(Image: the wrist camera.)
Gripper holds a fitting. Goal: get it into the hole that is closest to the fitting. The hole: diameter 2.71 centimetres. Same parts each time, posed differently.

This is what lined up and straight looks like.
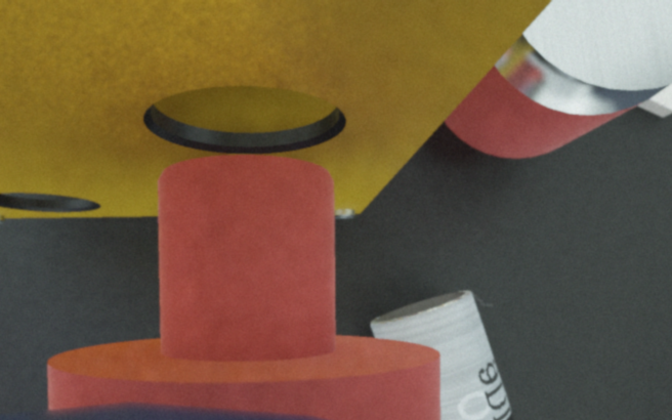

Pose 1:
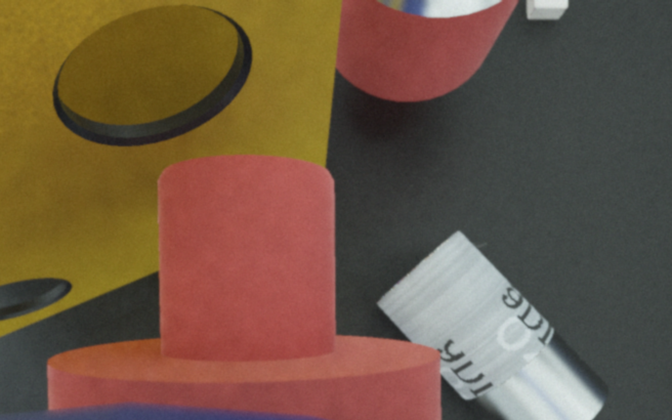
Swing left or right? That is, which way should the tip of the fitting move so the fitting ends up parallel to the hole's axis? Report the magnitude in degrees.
left, 22°
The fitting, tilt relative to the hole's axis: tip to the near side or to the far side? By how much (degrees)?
near side, 10°
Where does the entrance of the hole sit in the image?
(158, 87)
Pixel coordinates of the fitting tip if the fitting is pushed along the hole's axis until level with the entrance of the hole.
(206, 83)
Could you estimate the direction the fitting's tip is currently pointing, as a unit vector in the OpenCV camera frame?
[-0.01, -1.00, -0.03]

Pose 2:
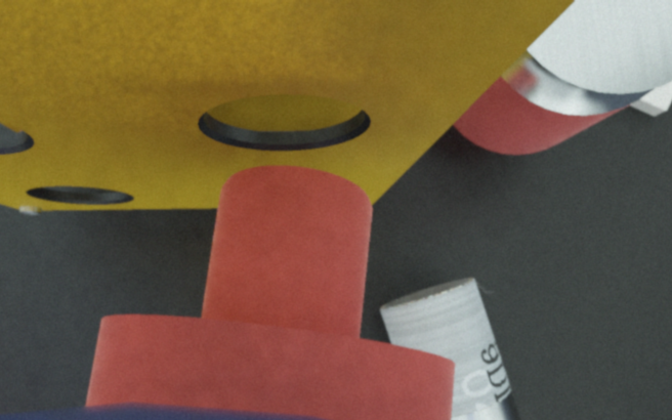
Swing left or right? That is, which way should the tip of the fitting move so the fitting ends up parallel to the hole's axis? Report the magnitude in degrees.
left, 8°
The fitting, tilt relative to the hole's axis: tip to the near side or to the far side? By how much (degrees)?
far side, 11°
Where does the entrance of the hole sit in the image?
(284, 127)
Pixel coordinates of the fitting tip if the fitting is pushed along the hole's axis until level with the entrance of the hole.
(296, 125)
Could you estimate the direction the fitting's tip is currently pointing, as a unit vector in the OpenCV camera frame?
[0.12, -0.98, 0.16]

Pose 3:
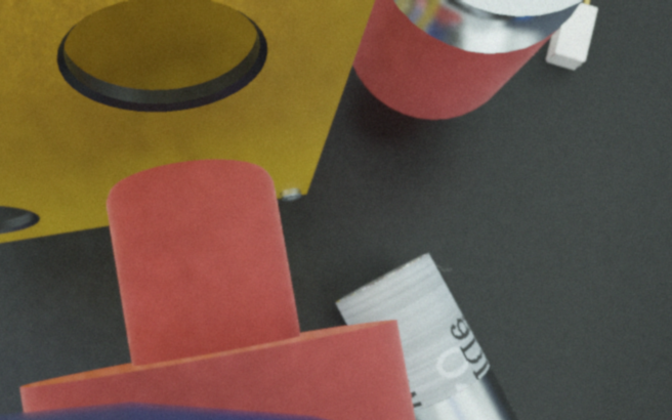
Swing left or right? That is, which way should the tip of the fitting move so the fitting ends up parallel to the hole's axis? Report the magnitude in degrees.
0°
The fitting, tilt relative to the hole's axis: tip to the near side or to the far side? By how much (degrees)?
0°
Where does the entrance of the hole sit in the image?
(167, 65)
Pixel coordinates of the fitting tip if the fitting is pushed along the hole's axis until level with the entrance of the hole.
(174, 88)
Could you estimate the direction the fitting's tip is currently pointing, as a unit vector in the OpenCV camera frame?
[-0.17, -0.98, 0.04]

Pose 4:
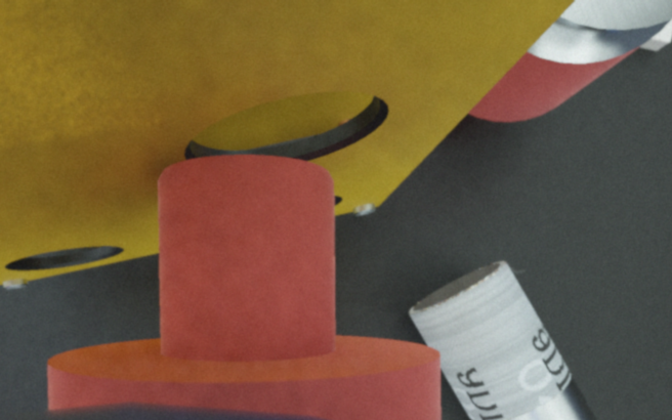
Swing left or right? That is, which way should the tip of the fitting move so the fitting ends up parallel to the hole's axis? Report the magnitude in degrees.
left, 11°
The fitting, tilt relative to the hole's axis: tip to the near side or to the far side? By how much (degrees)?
near side, 1°
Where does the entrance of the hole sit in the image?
(286, 139)
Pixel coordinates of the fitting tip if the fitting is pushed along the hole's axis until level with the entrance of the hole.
(241, 153)
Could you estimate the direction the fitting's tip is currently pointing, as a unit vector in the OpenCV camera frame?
[-0.01, -1.00, -0.03]

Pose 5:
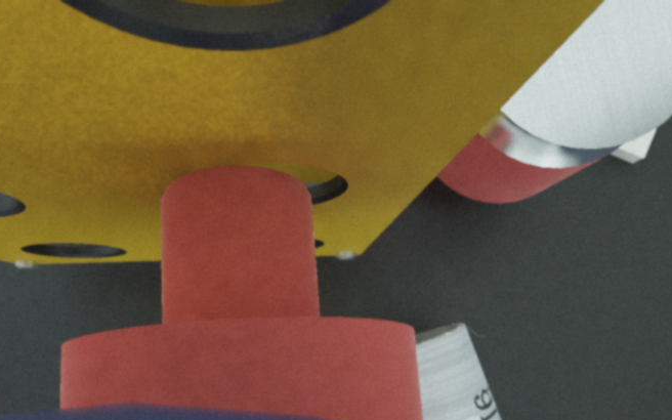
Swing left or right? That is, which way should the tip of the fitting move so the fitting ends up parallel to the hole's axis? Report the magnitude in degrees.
right, 1°
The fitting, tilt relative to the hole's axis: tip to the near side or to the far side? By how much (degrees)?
far side, 8°
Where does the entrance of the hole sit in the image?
(265, 190)
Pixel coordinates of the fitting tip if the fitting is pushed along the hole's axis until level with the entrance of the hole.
(236, 187)
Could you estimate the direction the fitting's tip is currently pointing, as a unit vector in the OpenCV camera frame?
[-0.06, -0.98, 0.18]
